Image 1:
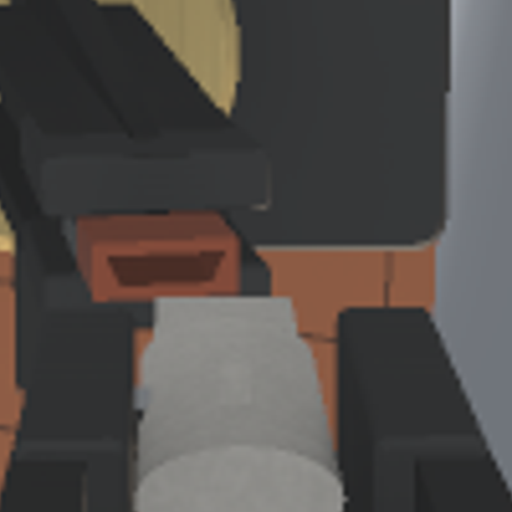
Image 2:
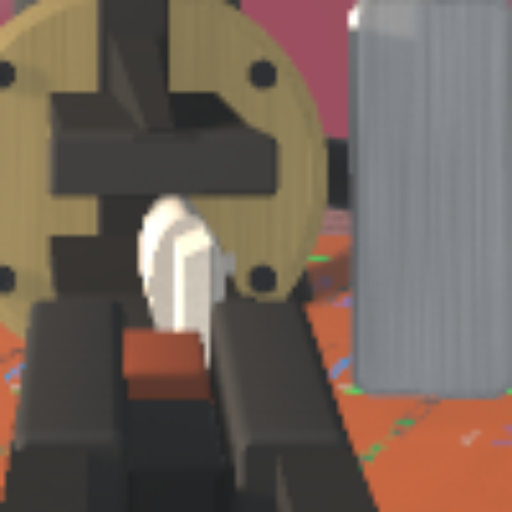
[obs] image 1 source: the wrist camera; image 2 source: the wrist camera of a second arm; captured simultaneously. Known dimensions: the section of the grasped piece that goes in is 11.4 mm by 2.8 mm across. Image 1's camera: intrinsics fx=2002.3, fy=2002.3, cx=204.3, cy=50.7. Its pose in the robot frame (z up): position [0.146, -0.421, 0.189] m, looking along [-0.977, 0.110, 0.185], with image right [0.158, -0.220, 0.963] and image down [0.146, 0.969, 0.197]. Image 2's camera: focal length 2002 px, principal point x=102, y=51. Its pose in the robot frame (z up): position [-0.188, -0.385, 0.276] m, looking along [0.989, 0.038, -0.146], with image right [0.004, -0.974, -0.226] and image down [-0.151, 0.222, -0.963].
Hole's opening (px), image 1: x=166, y=269
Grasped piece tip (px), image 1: x=222, y=312
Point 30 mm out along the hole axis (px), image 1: x=221, y=359
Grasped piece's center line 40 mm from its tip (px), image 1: x=239, y=491
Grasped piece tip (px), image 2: x=196, y=306
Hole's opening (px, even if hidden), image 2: x=161, y=425
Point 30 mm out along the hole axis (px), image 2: x=152, y=306
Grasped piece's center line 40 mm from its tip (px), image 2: x=174, y=255
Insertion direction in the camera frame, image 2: [0.00, 0.17, -0.99]
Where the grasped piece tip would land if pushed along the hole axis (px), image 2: x=214, y=421
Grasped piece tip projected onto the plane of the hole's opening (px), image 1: x=168, y=231
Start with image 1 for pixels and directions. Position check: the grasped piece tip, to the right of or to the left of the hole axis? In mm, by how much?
0 mm
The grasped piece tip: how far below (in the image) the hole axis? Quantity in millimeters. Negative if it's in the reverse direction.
-4
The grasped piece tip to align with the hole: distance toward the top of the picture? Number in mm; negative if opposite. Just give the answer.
-4
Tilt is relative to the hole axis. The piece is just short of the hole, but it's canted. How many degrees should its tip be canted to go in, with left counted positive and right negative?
+9°
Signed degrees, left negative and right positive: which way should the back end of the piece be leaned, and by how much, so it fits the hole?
+9°
